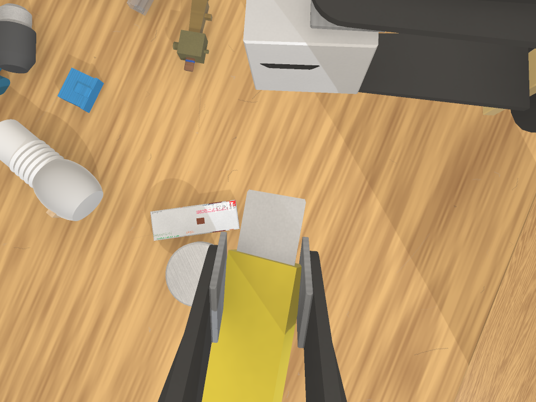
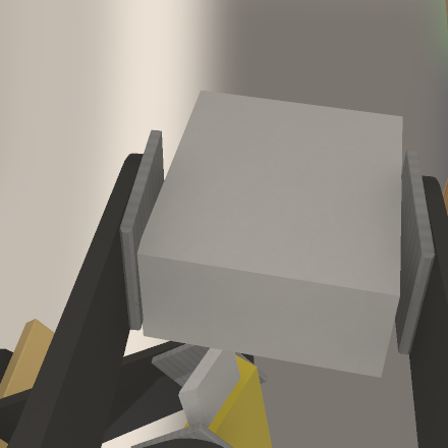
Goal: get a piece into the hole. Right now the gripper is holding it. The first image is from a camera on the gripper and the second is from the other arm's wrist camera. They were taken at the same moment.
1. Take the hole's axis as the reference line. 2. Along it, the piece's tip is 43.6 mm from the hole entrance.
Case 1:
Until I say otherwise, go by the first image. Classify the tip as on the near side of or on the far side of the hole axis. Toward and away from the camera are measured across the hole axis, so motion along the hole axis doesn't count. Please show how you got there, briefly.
The first image: tip at (277, 194), hole at (289, 66)
The second image: tip at (208, 359), hole at (264, 231)
Let g be the gap along the axis, d the offset away from the first image's camera, and s the offset to the right in the first image
s ≈ -1.0 mm
In the first image it looks 35.0 mm out along the axis: 0.91 g + 0.42 d = 35.0
In the second image it looks -10.7 mm across the axis (right is positive): 1.0 d - 0.08 s = -10.7
Solving: g = 43.4 mm, d = -10.8 mm
So: Near side
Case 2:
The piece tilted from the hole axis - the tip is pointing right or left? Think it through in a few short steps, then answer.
Tip at (277, 194)
50 mm back along its center line: (247, 364)
If it were straight, that would be at (265, 374)
The difference has a component of 19.2 px left
At about 3.53 px/mm, that's 19.2 / 3.53 = 5.4 mm
Its back end leans asin(5.4 / 50) = 6° that way, so its tip points right
So: Right
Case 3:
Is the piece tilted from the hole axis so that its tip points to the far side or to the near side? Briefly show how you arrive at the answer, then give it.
If it were straight, the piece would be seen about 83° from end-on
It's seen about 90° from end-on
Its back end leans 90 - 83 = 7° to the far side, so its tip points to the near side
So: Near side
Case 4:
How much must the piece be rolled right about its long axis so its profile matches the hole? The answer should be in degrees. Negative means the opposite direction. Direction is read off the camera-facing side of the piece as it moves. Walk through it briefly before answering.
Across its tip, its midline runs from (251, 190) to (305, 199)
Matched to the hole, that would run from (248, 189) to (307, 199)
So it's rolled about 23° left
So: 23
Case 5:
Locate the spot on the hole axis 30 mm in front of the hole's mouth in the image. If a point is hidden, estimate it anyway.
(283, 156)
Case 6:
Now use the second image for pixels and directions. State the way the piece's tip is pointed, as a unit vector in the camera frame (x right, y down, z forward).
[-0.09, -0.75, -0.66]
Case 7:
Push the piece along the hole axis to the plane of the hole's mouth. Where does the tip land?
(207, 220)
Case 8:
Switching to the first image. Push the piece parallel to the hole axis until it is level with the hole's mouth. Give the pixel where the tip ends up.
(287, 50)
